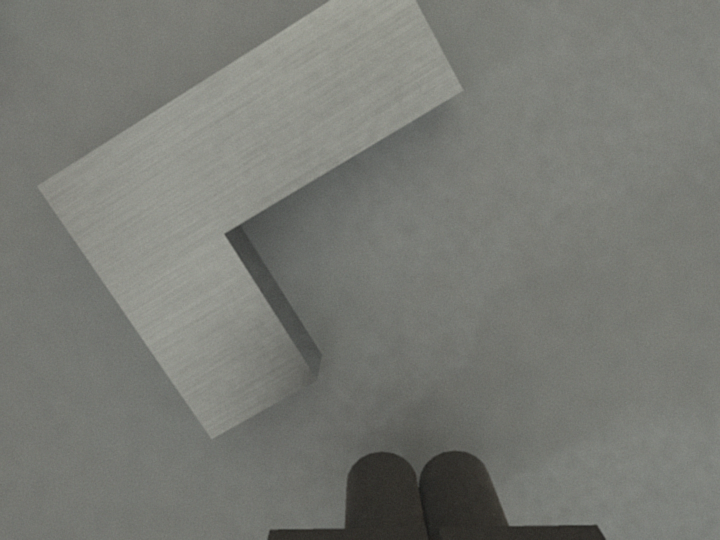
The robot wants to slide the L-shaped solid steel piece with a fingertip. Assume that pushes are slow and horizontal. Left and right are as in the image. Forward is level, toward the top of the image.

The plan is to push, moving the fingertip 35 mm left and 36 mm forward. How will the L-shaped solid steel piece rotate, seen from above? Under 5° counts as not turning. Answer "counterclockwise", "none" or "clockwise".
clockwise
